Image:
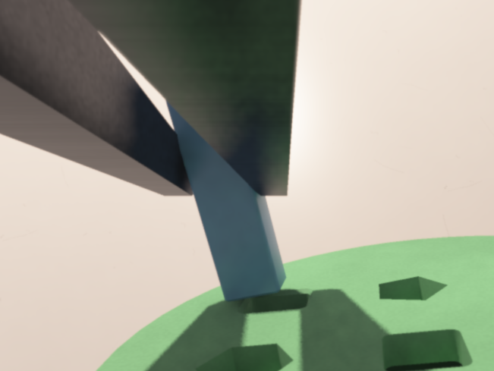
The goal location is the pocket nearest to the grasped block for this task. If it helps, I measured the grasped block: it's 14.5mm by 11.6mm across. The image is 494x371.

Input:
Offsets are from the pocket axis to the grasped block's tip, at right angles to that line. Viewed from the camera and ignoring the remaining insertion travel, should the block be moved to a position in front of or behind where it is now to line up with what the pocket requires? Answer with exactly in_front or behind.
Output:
in_front
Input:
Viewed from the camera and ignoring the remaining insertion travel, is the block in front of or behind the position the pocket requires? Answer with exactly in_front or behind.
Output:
behind
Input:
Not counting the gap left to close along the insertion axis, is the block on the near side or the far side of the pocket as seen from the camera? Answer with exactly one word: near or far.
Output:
far
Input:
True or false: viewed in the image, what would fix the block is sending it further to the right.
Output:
True
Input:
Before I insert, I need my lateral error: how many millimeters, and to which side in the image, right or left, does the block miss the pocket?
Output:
4.4 mm, left
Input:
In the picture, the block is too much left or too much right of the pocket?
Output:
Too much left
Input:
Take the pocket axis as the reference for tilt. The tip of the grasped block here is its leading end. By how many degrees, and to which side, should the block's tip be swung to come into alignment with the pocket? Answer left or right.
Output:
6 degrees, left
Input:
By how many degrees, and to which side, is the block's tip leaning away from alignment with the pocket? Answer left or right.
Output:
6 degrees, right
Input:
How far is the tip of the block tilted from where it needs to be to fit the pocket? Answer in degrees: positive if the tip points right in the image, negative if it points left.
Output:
+6°
